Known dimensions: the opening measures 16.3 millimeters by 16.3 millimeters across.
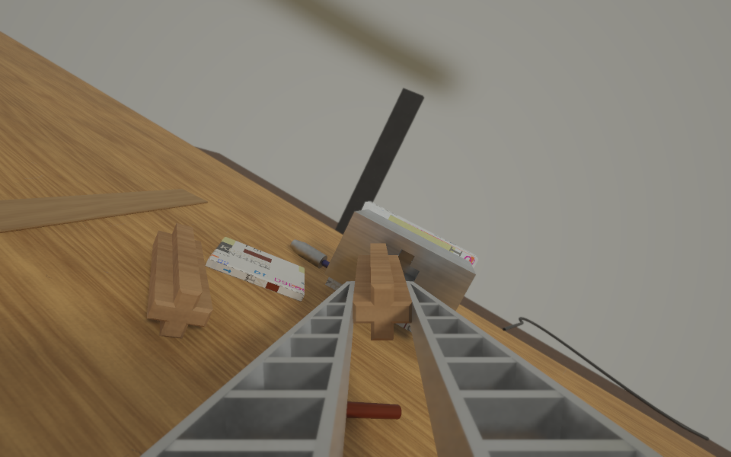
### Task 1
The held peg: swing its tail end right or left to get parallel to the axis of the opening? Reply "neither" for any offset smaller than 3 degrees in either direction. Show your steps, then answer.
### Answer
Tip at (377, 262)
50 mm back along its center line: (382, 309)
If it were straight, that would be at (347, 292)
The difference has a component of 33.3 px right
At about 3.57 px/mm, that's 33.3 / 3.57 = 9.3 mm
Its tail end leans asin(9.3 / 50) = 11° that way, so its tip points left
Final answer: Left

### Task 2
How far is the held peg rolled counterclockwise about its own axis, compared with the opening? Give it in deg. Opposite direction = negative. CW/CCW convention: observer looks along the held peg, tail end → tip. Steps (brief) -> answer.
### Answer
Across its tip, its midline runs from (360, 262) to (395, 262)
Matched to the opening, that would run from (362, 254) to (393, 269)
So it's rolled about 26° counterclockwise
Final answer: 26

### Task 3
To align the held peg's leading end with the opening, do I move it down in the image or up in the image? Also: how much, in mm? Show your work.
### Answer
Tip at (377, 262), opening at (399, 268)
Gap along the axis ≈ 14.5 mm
Pushed straight in, it lands at (383, 256)
Its miss has a component of 11.8 px up in the image
Scale that way ≈ 2.24 px/mm
Offset = 11.8 / 2.24 = 5.3 mm
Final answer: Down, 5.3 mm

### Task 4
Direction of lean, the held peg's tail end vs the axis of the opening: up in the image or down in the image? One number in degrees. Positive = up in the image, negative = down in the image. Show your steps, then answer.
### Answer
Tip at (377, 262)
50 mm back along its center line: (382, 309)
If it were straight, that would be at (347, 292)
The difference has a component of 15.6 px down in the image
At about 3.57 px/mm, that's 15.6 / 3.57 = 4.4 mm
Its tail end leans asin(4.4 / 50) = 5° that way, so its tip points up in the image
Final answer: -5

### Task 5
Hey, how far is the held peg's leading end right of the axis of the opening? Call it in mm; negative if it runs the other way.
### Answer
-7.3

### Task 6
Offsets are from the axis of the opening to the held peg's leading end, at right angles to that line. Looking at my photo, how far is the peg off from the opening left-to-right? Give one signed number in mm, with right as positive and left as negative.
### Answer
-7.3 mm
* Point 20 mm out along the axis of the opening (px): (394, 278)
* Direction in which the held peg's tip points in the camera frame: [0.00, -0.17, 0.99]
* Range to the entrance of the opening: 16.8 cm
